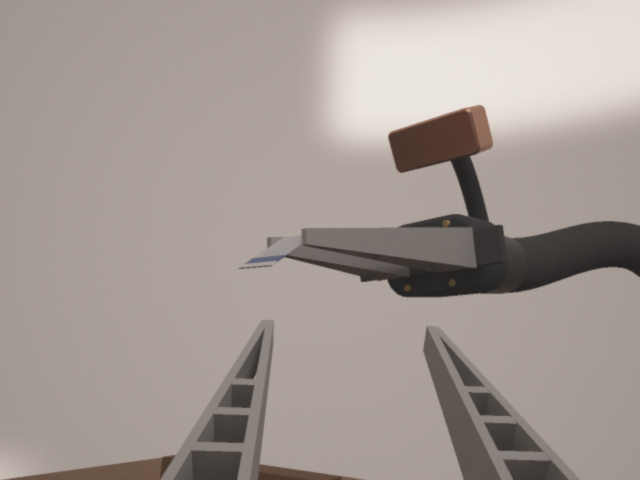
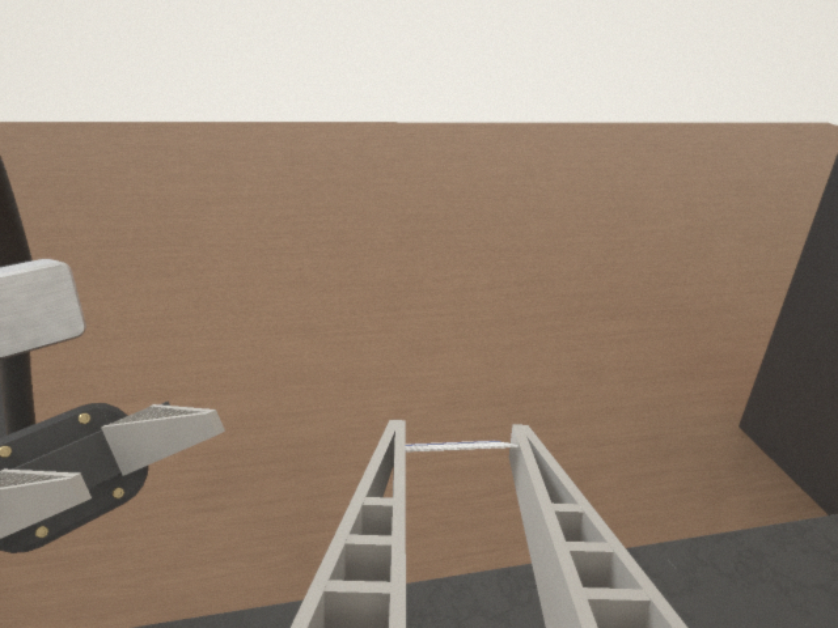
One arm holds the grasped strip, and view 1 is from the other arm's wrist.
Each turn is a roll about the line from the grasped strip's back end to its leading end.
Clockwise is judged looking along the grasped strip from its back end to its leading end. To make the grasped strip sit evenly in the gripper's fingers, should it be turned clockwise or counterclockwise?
Clockwise

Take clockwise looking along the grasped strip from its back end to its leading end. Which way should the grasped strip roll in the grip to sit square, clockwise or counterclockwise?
Clockwise

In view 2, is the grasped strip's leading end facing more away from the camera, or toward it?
Away
